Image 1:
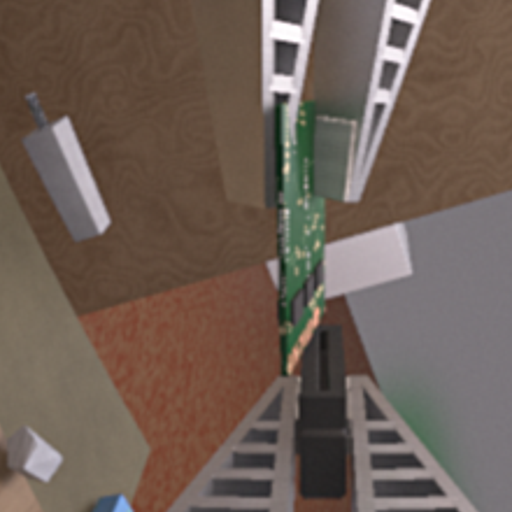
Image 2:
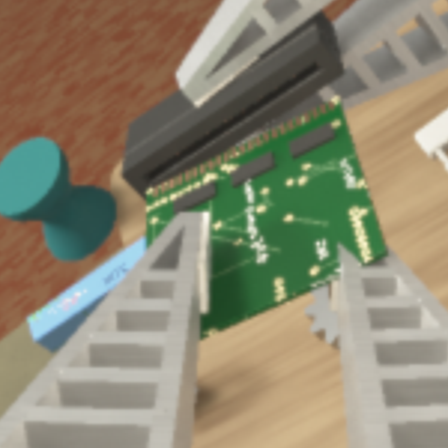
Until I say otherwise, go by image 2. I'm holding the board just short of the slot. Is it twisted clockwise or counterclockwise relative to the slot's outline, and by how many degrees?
Clockwise, 9 degrees.
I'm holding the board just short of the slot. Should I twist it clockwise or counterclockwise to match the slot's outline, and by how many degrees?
Counterclockwise, 9 degrees.
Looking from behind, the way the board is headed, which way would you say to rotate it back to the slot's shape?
Counterclockwise.
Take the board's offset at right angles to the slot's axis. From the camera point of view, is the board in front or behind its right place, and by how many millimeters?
Behind, 3.1 mm
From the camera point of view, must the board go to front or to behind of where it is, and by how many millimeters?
To front, 3.1 mm
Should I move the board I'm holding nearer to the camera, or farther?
I should move it nearer.
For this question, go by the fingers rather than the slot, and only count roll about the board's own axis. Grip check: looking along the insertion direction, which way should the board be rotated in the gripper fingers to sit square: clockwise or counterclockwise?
Clockwise
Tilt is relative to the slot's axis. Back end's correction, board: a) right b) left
b
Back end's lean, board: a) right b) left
a
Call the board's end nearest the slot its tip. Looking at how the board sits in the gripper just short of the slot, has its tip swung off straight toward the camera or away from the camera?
Its tip has swung 2° away from the camera.
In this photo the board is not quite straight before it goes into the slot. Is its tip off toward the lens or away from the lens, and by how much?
Away from the lens, 2°
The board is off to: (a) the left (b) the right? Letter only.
b
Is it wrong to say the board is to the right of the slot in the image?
No
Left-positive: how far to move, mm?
2.8 mm
